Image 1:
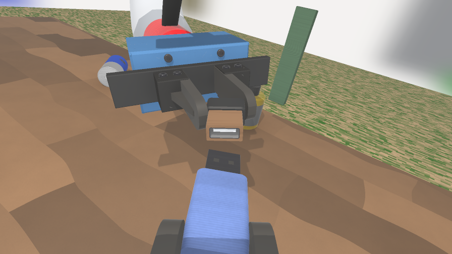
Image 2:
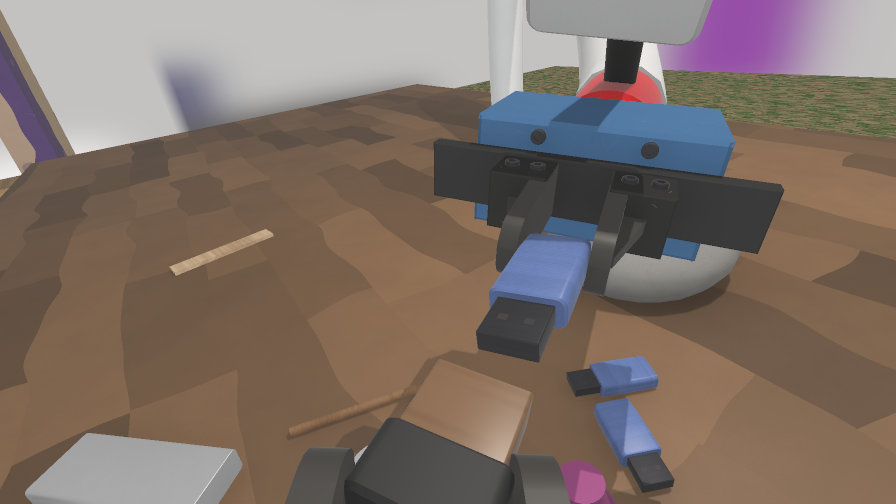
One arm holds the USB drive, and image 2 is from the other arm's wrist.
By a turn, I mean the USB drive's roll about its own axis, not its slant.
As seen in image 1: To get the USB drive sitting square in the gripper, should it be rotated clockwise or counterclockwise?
counterclockwise
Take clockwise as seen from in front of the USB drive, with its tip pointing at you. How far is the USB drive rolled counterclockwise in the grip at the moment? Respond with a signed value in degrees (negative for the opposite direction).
8
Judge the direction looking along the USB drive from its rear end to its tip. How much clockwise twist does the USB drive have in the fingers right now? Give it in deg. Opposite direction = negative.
8
